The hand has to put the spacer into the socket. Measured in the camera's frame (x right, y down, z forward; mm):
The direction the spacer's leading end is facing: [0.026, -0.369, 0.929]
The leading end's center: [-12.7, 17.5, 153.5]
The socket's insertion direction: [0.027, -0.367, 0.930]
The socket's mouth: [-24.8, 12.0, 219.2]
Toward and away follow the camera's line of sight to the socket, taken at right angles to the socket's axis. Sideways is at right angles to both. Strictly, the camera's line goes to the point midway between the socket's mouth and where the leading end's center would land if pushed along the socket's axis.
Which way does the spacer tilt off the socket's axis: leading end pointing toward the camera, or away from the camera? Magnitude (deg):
0°
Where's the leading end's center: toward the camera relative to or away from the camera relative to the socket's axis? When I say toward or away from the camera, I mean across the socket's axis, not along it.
toward
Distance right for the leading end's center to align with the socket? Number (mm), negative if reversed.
-8.1
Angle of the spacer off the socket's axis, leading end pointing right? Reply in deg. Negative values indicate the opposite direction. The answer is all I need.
0
